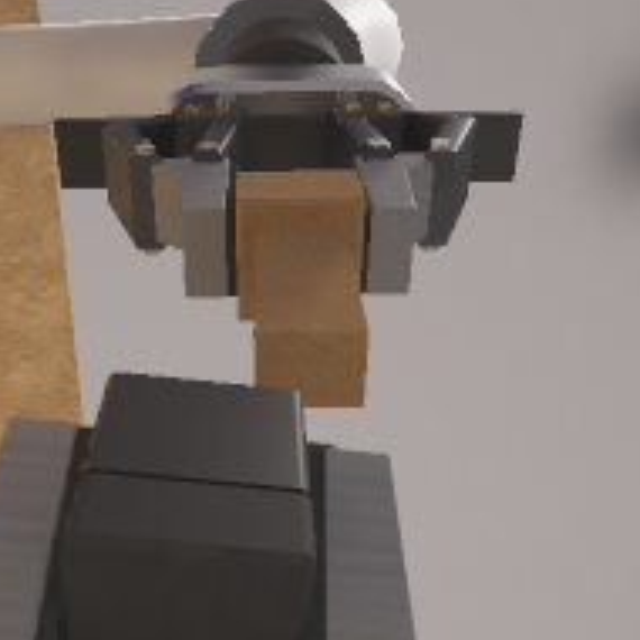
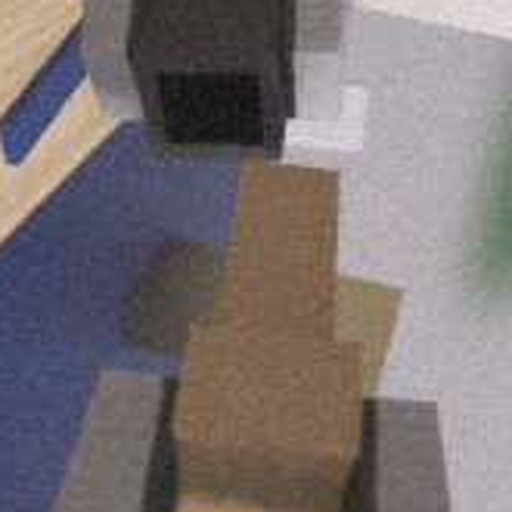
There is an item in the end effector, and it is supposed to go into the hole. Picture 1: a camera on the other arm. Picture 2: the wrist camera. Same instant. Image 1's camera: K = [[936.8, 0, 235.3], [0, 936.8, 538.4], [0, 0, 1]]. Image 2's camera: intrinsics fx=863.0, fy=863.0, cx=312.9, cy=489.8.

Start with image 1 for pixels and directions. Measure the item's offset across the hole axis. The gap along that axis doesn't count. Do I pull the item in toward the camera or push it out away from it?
Push it out away from the camera, 4 mm.
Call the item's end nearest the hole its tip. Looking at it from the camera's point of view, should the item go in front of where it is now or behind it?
behind
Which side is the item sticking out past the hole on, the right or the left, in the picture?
right
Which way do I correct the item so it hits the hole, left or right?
left
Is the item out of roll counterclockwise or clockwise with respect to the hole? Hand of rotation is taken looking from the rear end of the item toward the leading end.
Clockwise
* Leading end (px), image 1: (310, 370)
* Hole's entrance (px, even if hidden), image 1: (199, 450)
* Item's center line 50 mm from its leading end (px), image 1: (298, 260)
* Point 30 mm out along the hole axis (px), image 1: (208, 361)
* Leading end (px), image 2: (289, 194)
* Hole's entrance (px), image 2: (211, 110)
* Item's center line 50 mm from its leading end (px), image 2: (270, 393)
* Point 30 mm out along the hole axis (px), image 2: (192, 206)
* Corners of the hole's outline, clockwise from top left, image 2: (154, 73), (258, 73), (264, 145), (167, 144)
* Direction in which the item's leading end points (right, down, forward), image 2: [0.04, -0.82, 0.57]
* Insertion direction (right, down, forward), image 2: [0.04, -0.82, 0.57]
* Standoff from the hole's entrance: 19 mm
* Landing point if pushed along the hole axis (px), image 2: (294, 136)
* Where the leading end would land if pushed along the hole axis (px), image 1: (315, 428)
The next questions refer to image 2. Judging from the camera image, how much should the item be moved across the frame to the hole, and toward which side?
17 mm toward the left
